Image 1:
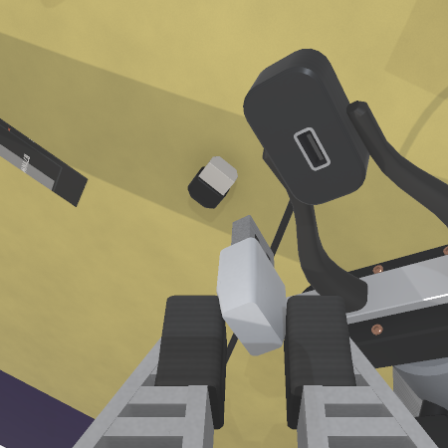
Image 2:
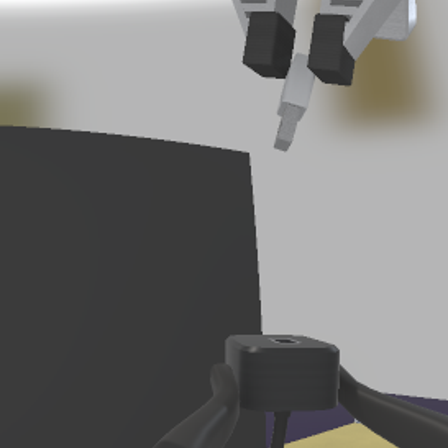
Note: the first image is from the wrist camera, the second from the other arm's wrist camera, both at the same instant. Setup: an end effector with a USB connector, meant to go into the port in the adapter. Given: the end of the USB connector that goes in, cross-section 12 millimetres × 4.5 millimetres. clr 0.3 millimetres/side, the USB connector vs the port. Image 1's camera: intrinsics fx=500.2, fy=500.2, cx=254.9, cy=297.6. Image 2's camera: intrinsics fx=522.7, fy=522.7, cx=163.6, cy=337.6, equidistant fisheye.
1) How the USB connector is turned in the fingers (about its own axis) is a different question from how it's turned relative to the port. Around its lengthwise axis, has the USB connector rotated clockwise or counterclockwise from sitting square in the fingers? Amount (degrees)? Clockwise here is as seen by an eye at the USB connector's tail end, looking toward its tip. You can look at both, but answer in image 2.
27 degrees counterclockwise

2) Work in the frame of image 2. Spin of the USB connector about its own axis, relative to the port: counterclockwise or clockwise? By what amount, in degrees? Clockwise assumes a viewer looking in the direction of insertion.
4 degrees clockwise

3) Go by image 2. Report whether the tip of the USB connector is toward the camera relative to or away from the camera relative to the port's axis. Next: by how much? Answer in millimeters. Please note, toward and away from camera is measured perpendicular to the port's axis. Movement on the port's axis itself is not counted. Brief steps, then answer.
Image 2: tip at (282, 145), port at (284, 341)
Image 1: tip at (253, 238), port at (312, 149)
Let g be the gap along the axis, d the offset away from image 2's camera, and s the offset to the right in image 2
s ≈ -0.1 mm
In image 2 it looks 61.1 mm out along the axis: 1.0 g + 0.08 d = 61.1
In image 1 it looks 22.3 mm out along the axis: 0.5 g - 0.73 d - 0.46 s = 22.3
Solving: g = 60.2 mm, d = 10.8 mm
So: 10.8 mm away

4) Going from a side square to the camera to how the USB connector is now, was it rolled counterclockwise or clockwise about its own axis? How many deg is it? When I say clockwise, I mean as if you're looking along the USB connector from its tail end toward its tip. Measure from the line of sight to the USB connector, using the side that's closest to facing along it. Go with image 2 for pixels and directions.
4 degrees counterclockwise

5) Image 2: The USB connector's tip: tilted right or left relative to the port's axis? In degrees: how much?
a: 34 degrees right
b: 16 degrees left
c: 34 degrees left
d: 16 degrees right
b

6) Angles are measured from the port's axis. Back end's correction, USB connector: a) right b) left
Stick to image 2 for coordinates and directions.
b
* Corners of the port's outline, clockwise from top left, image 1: (296, 136), (310, 129), (328, 162), (314, 168)
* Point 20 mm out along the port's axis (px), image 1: (300, 183)
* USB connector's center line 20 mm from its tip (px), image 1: (253, 293)
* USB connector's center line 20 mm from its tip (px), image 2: (296, 90)
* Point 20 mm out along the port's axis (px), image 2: (285, 271)
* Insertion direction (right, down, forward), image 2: [0.00, 1.00, 0.08]
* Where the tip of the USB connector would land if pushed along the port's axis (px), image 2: (284, 338)
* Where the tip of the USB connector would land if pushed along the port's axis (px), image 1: (303, 118)

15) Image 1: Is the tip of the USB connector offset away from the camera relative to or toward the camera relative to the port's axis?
Toward
